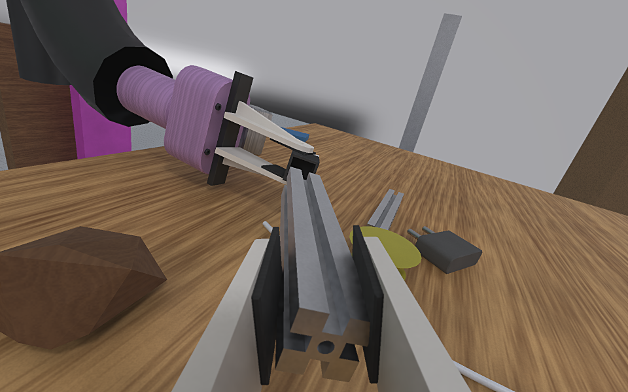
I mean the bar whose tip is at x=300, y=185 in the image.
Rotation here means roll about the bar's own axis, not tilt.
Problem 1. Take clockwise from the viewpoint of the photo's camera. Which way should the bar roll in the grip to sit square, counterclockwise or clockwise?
counterclockwise
